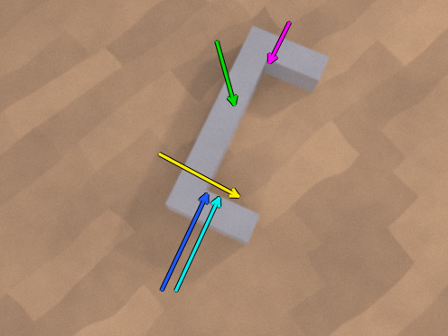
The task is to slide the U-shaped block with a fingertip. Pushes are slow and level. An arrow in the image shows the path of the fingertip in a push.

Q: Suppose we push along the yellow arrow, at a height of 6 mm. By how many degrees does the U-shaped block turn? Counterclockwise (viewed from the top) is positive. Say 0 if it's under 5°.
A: 32
